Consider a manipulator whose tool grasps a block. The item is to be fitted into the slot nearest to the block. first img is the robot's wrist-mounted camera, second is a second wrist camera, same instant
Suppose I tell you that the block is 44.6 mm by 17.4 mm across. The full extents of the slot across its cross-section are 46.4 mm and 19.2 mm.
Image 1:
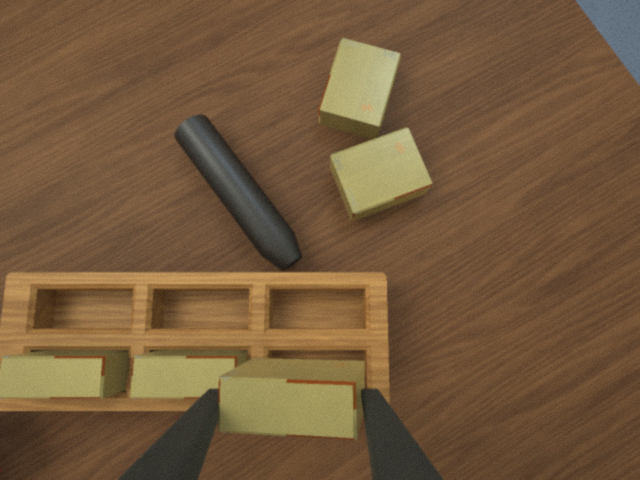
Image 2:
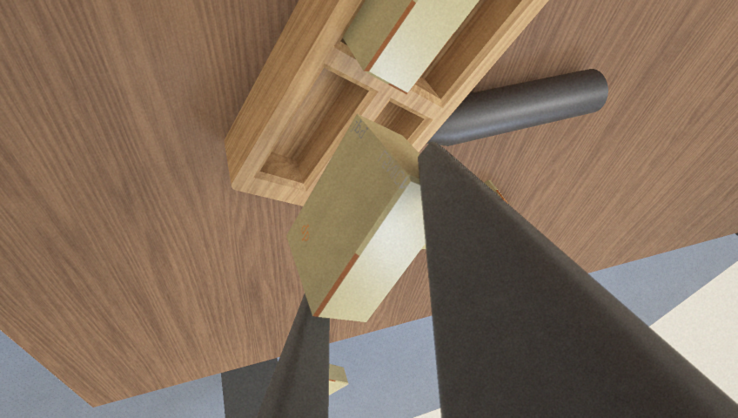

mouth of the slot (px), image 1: (317, 371)
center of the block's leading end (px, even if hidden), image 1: (308, 381)
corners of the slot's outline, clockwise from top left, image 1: (267, 350), (367, 350), (367, 393), (266, 393)
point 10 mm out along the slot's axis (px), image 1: (317, 374)
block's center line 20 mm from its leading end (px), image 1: (296, 395)
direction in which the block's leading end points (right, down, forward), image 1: [0.17, 0.08, 0.98]
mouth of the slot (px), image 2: (313, 135)
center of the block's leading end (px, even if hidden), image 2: (342, 185)
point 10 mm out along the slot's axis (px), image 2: (320, 153)
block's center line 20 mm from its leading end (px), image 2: (364, 224)
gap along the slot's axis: 29 mm
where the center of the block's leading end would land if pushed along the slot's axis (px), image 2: (318, 129)
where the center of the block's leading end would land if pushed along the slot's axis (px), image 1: (310, 371)
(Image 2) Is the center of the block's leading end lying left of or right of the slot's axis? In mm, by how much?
3 mm right
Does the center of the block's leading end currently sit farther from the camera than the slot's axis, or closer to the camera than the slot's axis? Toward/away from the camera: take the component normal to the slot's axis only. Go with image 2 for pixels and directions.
closer
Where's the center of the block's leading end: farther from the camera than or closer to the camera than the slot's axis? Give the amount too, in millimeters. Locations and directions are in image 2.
2 mm closer
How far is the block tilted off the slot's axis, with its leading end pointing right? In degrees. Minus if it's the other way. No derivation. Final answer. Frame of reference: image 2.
-5
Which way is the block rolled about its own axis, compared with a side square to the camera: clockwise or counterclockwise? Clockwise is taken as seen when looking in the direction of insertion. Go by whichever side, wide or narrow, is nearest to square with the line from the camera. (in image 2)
counterclockwise
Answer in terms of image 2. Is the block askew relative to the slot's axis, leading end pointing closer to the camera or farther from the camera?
farther
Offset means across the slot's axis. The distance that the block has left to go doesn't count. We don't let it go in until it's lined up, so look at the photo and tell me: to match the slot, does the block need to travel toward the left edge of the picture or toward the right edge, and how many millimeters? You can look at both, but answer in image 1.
Toward the right edge, 3 mm
